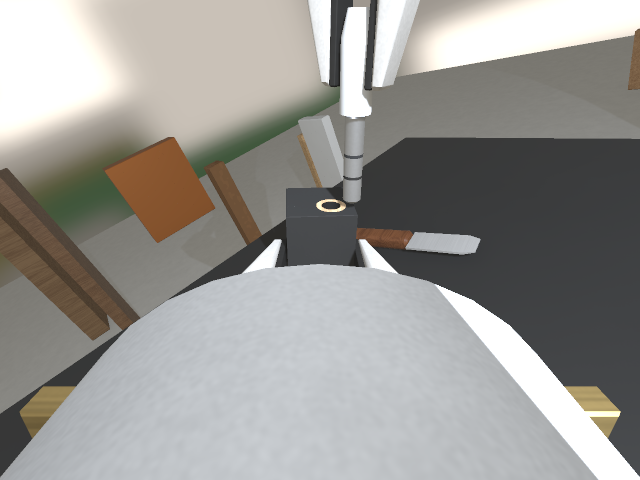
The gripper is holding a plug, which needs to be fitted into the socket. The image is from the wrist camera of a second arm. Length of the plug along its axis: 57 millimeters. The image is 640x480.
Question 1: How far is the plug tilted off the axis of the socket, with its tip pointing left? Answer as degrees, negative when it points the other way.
-1.2

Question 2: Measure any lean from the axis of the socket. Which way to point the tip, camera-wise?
Toward the camera.

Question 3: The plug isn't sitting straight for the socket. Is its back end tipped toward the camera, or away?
Toward

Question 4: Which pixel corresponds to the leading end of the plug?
[351, 200]

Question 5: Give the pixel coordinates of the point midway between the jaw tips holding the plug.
[355, 87]

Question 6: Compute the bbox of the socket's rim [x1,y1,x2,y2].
[321, 201, 340, 209]

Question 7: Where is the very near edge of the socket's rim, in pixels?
[330, 209]

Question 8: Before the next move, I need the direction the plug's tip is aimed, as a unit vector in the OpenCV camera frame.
[0.01, 0.84, 0.55]

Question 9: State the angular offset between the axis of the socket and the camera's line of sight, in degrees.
64.8 degrees

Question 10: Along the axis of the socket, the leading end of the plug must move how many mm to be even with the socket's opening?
2.8 mm

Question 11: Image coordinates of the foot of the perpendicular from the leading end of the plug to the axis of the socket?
[331, 198]

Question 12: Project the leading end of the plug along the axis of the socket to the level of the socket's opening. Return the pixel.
[351, 207]
